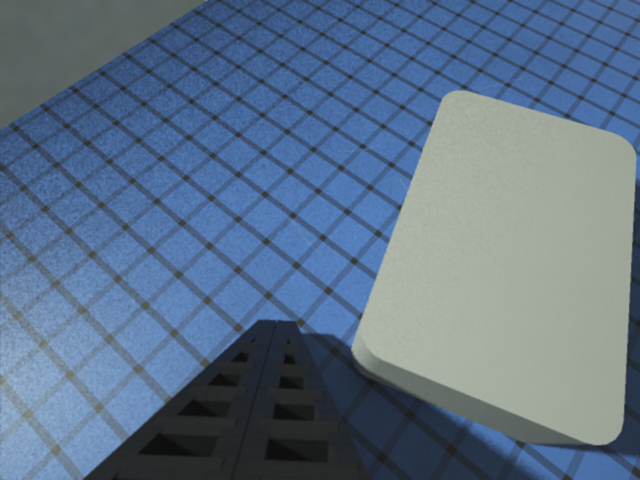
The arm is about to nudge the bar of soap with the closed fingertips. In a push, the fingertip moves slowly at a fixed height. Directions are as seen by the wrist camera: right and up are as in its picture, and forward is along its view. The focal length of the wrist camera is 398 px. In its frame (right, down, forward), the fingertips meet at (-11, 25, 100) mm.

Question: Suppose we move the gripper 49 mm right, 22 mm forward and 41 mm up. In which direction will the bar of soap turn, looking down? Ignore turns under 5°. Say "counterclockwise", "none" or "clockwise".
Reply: clockwise

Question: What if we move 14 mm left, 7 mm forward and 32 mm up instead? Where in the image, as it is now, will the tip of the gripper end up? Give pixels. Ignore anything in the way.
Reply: (227, 211)
